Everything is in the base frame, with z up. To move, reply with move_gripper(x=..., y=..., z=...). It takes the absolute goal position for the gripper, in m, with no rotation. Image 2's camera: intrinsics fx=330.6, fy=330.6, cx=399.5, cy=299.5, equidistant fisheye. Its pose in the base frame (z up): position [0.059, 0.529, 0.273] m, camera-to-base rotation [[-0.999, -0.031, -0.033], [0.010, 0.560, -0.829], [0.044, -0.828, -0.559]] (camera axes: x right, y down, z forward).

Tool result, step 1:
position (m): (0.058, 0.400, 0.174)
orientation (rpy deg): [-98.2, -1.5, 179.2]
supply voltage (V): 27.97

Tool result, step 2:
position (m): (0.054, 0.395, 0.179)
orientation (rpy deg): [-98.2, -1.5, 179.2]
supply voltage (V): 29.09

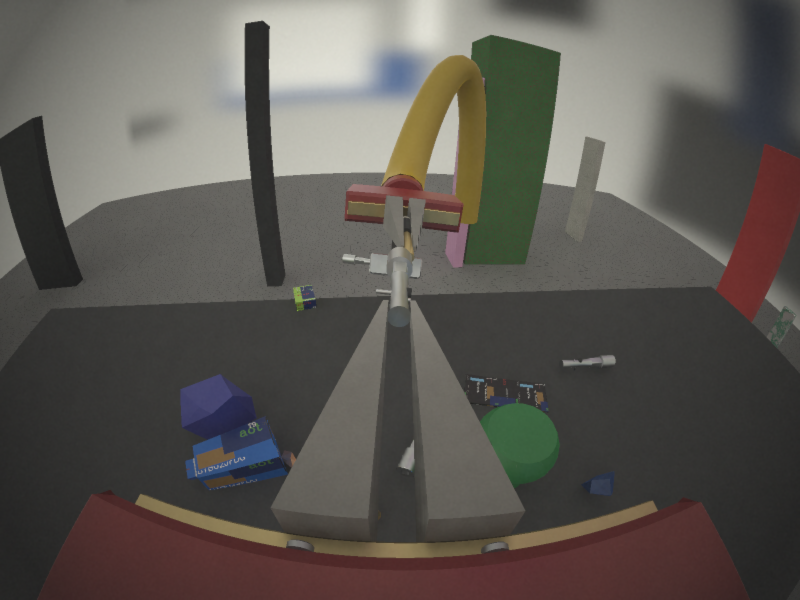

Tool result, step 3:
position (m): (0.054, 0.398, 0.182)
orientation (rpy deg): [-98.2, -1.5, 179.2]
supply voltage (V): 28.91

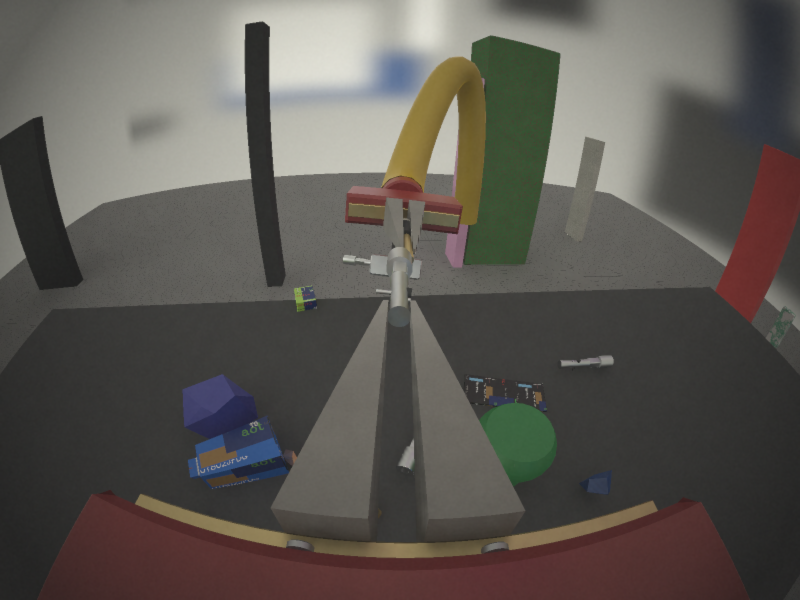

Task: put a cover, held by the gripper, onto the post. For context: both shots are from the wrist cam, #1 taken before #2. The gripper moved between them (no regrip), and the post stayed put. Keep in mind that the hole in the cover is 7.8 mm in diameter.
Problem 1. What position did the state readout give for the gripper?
(0.054, 0.398, 0.182)
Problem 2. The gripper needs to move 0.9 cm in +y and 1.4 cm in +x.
move_gripper(x=0.068, y=0.407, z=0.182)
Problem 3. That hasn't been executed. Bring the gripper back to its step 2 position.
move_gripper(x=0.054, y=0.395, z=0.179)
